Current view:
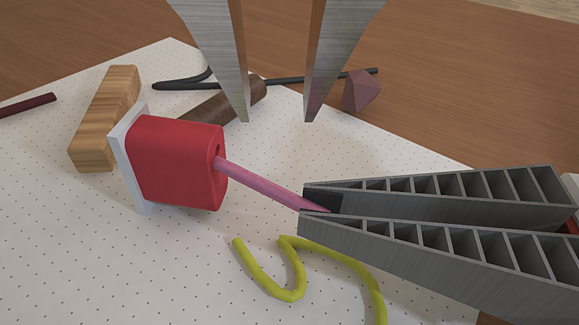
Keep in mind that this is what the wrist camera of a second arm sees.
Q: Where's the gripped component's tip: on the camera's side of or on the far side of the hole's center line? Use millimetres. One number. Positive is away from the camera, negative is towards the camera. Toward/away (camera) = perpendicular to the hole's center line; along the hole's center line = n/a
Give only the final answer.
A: -6.0
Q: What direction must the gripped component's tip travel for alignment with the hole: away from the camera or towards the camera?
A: Away
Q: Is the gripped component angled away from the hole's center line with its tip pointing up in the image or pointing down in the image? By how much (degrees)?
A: Up, 15.5°
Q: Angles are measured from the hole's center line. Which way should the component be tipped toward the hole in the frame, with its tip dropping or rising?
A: dropping
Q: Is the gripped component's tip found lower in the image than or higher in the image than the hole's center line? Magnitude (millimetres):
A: Lower, 6.3 mm
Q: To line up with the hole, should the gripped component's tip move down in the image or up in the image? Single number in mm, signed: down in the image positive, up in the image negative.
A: -6.3
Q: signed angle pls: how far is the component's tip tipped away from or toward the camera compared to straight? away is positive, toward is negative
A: +14.3°
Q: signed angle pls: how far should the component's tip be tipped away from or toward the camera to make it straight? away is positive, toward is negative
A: -14.3°
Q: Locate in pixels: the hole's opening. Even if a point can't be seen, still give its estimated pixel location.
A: (217, 151)
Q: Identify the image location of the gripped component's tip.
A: (215, 162)
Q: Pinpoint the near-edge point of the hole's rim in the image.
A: (215, 150)
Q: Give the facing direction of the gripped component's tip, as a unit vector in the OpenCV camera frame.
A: [-0.86, -0.40, 0.31]
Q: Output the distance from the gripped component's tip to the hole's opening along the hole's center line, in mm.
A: 1.6 mm
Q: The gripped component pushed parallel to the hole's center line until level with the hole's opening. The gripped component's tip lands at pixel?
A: (212, 161)
